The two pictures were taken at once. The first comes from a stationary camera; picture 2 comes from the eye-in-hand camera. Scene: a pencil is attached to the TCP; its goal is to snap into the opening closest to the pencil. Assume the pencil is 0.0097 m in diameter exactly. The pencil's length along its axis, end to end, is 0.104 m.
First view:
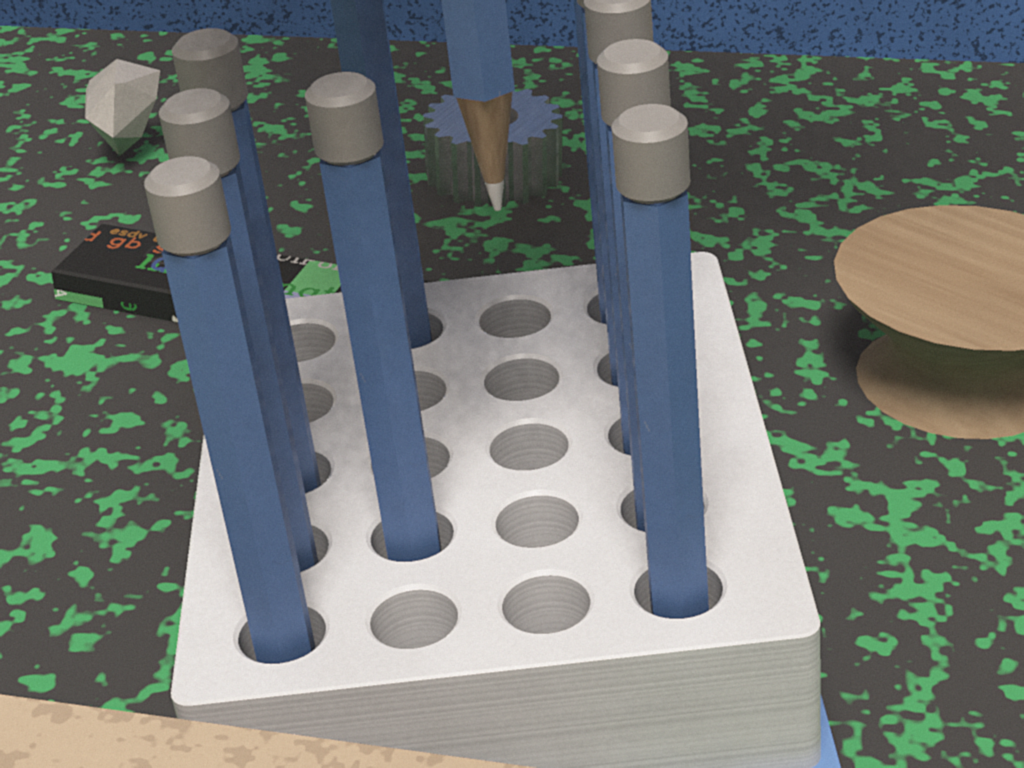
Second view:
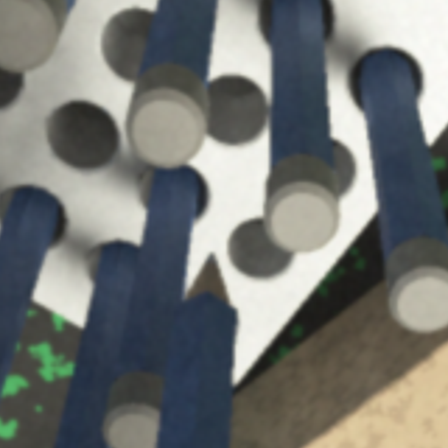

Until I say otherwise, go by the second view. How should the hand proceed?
It's lined up and straight, so push it straight in.
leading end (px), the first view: (497, 208)
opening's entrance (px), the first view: (536, 518)
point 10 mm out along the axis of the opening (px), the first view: (531, 468)
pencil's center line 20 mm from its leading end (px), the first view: (483, 82)
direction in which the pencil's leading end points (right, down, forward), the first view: [0.10, 0.82, 0.57]
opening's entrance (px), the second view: (232, 111)
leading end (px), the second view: (212, 254)
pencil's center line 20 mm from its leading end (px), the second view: (205, 324)
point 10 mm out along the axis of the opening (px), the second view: (230, 132)
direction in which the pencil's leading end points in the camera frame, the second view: [0.00, -0.63, 0.78]
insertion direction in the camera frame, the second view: [0.00, -0.63, 0.78]
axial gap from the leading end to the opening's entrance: 56 mm
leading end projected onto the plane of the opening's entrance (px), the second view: (225, 110)
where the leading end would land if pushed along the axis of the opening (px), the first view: (532, 514)
